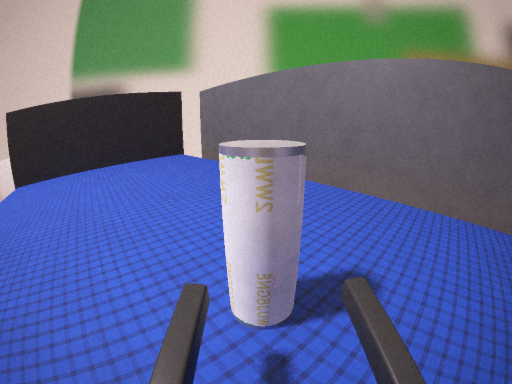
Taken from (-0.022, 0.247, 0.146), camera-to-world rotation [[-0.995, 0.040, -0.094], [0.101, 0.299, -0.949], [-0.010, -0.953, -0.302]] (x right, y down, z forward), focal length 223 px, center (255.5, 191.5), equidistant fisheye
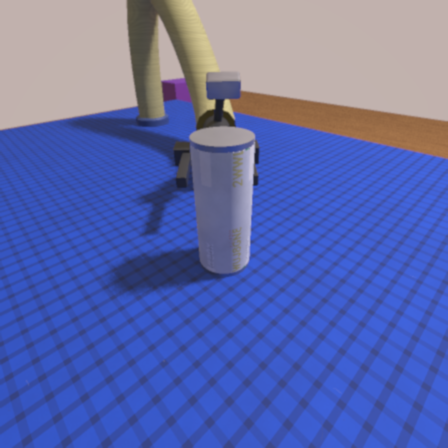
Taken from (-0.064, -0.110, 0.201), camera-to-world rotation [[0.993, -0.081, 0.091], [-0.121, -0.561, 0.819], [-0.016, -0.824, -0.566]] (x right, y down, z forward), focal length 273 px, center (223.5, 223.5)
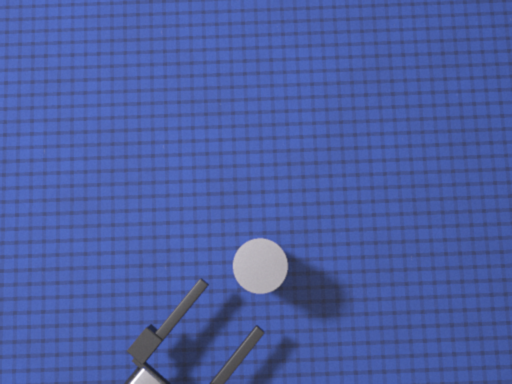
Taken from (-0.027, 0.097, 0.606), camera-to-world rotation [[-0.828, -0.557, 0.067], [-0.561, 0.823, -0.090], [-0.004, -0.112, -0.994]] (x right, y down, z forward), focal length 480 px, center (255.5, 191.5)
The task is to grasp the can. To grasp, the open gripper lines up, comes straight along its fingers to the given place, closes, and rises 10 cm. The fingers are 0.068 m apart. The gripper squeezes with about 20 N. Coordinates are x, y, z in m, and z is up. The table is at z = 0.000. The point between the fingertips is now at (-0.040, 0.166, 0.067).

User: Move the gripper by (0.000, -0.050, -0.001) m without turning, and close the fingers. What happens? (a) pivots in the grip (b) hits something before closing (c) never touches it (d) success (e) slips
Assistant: d

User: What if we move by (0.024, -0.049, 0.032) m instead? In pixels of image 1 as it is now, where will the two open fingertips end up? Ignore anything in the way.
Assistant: (173, 201) and (280, 200)

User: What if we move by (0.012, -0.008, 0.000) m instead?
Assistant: (188, 282) and (315, 281)

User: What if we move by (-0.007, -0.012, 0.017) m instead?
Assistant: (220, 253) and (349, 248)

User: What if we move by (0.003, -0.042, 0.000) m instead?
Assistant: (210, 249) and (312, 248)

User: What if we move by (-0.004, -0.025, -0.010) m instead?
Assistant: (220, 277) and (329, 273)

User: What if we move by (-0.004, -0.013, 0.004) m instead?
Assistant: (216, 271) and (339, 267)

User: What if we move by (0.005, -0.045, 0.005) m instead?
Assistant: (205, 241) and (308, 239)

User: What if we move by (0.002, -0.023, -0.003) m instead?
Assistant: (208, 270) and (322, 268)
